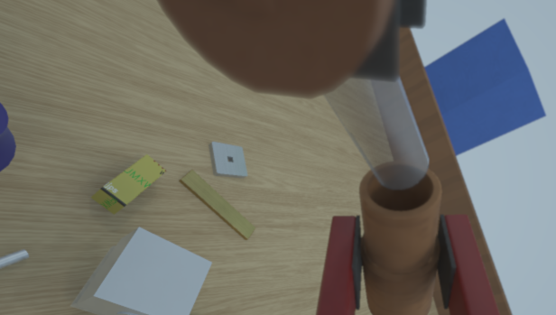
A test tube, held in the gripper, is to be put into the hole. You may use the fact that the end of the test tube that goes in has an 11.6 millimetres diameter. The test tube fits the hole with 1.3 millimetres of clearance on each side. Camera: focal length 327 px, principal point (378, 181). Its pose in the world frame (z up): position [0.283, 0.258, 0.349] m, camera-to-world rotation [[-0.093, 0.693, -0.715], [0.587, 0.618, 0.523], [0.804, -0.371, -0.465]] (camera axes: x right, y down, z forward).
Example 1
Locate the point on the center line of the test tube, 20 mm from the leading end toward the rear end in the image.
(369, 101)
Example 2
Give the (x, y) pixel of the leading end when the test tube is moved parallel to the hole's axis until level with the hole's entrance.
(402, 178)
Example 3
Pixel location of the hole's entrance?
(400, 186)
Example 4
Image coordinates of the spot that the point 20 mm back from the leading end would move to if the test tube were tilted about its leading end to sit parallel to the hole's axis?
(404, 80)
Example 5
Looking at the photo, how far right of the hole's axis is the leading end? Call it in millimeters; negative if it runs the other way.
0.5
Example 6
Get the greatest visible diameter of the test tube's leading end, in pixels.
49 px
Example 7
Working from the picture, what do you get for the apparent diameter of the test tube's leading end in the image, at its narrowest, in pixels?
39 px
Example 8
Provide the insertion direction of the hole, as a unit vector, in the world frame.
[0.00, 0.83, -0.56]
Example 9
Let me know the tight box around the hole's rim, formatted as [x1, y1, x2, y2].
[367, 164, 433, 211]
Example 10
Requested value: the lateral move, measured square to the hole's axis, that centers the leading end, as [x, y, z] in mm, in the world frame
[2.4, -0.2, -0.4]
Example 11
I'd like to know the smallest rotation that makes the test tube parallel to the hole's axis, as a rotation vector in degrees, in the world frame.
[-16, -8, -12]
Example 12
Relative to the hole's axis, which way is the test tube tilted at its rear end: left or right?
left
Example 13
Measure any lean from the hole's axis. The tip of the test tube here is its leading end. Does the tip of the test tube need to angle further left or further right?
Further left
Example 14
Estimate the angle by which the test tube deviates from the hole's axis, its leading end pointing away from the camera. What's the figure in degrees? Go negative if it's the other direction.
14
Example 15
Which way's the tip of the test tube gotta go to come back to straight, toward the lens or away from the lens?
Toward
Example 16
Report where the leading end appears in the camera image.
(402, 168)
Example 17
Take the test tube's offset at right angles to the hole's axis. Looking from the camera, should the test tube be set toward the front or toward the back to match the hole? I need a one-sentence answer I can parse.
It should be set toward the front.
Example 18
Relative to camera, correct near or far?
Near
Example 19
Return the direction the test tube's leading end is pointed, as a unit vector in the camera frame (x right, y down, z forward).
[0.33, 0.51, 0.79]
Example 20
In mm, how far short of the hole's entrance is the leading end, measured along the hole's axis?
3.1 mm
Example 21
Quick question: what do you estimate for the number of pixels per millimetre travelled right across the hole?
4.7
